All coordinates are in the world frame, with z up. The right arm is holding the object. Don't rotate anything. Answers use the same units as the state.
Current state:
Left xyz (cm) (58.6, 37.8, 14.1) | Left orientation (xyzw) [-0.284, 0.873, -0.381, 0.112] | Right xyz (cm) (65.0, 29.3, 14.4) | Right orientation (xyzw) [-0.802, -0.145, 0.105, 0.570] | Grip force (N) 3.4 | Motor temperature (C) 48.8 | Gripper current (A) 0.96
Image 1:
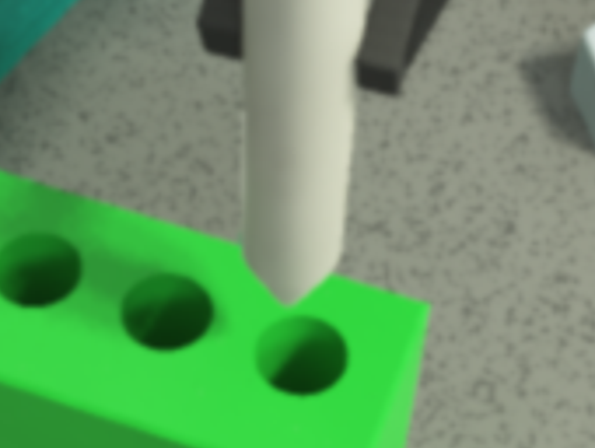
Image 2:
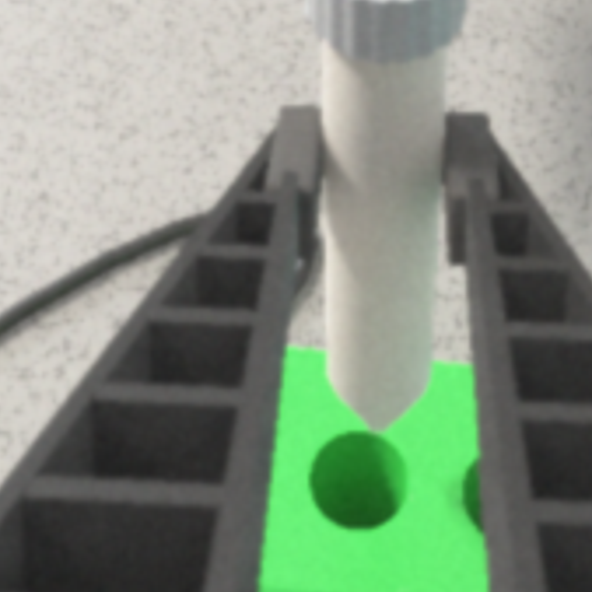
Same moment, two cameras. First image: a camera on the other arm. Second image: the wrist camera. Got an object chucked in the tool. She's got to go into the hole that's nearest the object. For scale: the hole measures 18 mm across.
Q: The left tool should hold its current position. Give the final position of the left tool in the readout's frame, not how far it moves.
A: (58.6, 37.8, 14.1)
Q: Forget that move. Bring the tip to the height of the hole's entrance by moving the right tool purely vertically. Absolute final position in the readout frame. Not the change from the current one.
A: (65.0, 29.3, 12.6)
